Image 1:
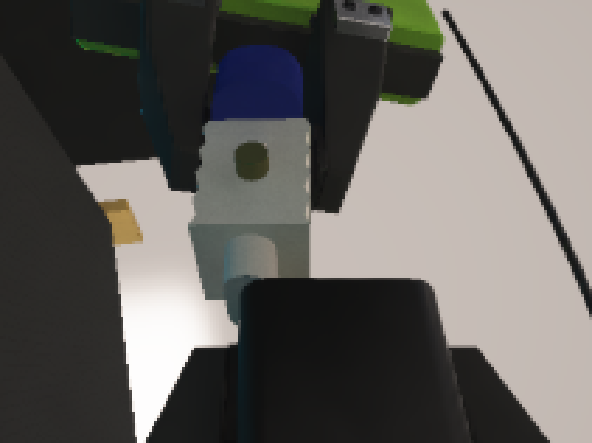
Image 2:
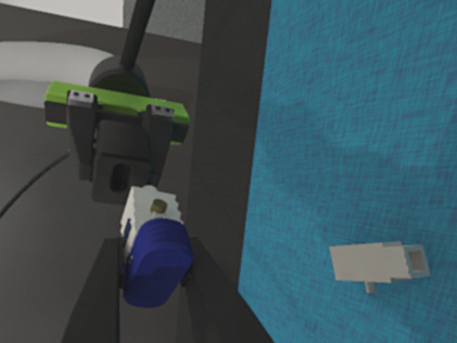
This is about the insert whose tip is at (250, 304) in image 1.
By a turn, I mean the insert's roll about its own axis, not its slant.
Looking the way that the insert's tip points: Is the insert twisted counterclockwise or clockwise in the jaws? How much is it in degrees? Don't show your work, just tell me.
clockwise, 14 deg
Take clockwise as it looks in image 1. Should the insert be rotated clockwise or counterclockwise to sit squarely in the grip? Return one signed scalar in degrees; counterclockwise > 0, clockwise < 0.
-14
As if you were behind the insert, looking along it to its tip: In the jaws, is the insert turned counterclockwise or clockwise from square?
clockwise
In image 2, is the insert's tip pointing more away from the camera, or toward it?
away
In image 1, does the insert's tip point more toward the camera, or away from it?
toward
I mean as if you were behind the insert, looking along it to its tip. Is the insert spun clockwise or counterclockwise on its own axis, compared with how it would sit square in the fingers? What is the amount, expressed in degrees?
clockwise, 14 deg
